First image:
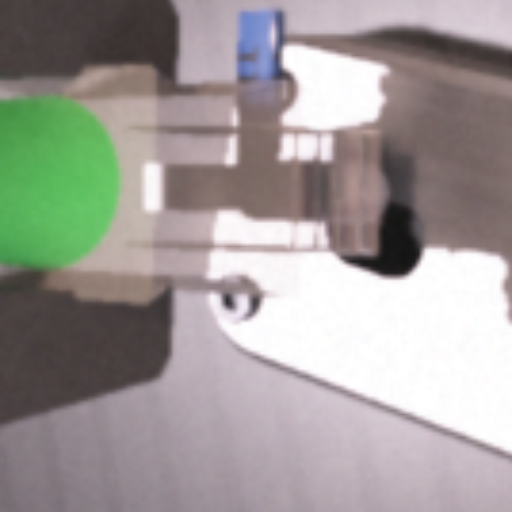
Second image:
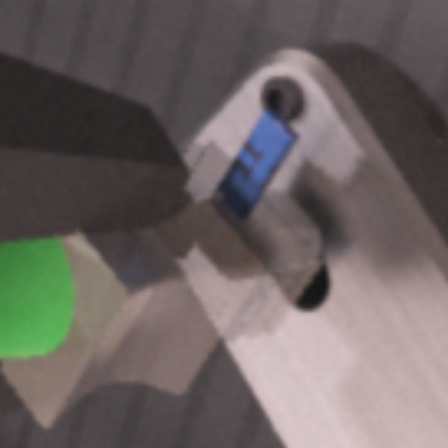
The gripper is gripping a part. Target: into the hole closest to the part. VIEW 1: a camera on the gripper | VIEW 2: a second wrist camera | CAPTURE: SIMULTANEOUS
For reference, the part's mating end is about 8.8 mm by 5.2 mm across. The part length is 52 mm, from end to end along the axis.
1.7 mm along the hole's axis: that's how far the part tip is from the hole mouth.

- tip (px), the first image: (348, 192)
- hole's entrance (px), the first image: (374, 235)
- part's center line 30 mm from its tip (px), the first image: (101, 184)
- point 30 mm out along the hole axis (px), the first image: (138, 258)
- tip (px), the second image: (290, 228)
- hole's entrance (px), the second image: (293, 262)
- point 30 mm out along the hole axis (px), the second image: (70, 323)
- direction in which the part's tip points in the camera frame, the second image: [0.75, -0.12, 0.65]
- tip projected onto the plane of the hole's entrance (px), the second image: (301, 225)
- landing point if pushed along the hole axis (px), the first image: (359, 191)
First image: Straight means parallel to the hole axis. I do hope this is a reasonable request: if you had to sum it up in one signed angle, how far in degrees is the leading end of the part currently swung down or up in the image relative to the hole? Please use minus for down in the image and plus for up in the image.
-4°
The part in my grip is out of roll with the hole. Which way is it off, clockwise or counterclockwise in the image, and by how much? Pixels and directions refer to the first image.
Counterclockwise, by 13°.
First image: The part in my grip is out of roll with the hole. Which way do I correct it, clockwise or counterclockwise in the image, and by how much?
Clockwise, by 13°.
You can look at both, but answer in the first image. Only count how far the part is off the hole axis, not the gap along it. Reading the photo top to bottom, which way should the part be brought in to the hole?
Toward the bottom
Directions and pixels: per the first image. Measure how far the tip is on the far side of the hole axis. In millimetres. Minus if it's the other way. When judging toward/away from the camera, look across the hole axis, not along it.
+1.1
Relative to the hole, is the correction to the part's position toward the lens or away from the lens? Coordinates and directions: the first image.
Toward the lens
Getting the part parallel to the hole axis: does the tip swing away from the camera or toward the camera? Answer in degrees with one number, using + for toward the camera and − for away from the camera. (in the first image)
-1
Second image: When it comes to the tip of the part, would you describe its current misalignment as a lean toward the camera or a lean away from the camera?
Away
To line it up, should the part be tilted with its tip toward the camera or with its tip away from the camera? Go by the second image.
Tilt it 2° with its tip toward the camera.
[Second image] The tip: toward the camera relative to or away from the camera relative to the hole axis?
toward
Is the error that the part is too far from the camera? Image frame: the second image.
No
